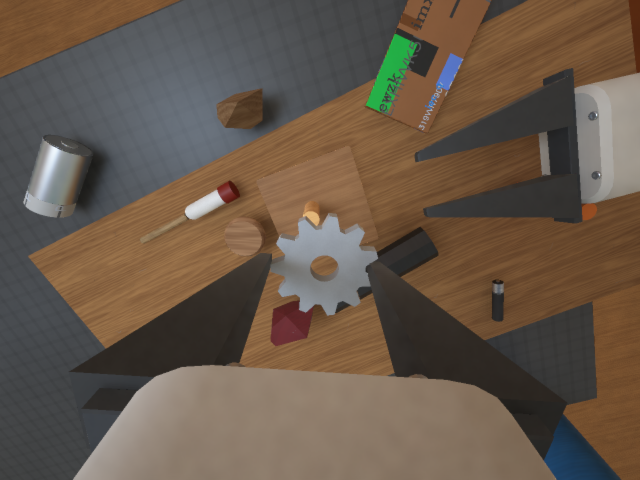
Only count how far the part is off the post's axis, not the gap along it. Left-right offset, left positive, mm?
-10 mm
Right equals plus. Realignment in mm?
-10 mm
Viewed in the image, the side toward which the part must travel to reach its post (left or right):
Left
